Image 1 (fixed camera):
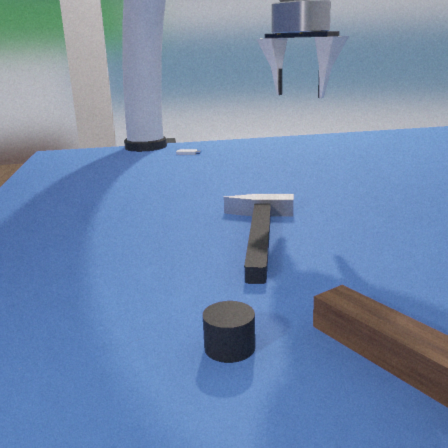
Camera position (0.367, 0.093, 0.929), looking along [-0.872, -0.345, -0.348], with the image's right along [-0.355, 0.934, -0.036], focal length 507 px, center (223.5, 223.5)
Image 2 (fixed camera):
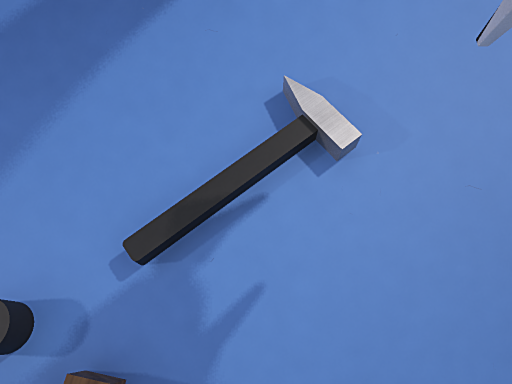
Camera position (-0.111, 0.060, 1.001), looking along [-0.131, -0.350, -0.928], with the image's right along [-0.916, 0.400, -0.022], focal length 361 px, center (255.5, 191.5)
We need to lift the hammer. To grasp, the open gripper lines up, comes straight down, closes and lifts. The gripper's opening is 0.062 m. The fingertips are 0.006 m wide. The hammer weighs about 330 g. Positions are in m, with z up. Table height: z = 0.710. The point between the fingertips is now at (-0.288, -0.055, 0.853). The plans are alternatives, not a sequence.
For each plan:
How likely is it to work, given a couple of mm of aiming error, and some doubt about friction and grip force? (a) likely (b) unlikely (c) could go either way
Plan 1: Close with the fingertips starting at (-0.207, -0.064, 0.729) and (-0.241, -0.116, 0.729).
c
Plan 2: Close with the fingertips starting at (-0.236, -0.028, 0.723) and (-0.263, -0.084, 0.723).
b
